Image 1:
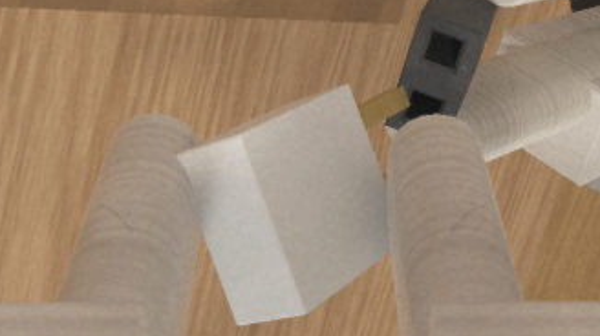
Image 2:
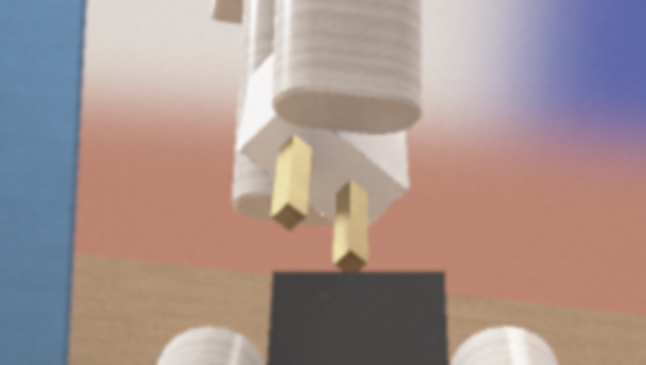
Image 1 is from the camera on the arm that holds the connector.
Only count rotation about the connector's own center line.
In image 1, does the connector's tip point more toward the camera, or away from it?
Away
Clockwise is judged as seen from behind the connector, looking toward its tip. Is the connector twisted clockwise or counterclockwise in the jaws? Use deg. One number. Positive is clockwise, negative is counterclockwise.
-26.0
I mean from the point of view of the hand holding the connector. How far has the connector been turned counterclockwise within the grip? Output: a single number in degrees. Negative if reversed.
26.0
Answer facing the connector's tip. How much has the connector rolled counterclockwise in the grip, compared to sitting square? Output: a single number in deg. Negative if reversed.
-26.0
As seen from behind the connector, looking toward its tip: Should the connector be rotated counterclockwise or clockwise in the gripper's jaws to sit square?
Clockwise
